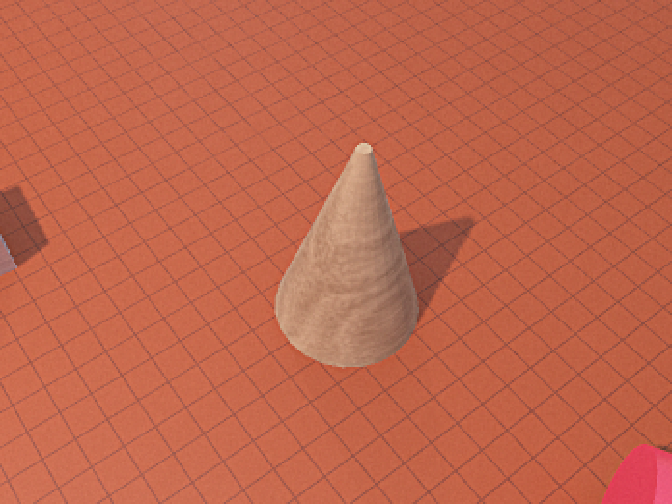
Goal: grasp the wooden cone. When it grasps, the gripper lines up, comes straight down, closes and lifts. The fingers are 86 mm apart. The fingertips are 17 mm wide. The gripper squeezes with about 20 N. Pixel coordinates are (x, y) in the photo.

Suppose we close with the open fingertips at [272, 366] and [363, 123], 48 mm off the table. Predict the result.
It's held firmly, and lifts cleanly.
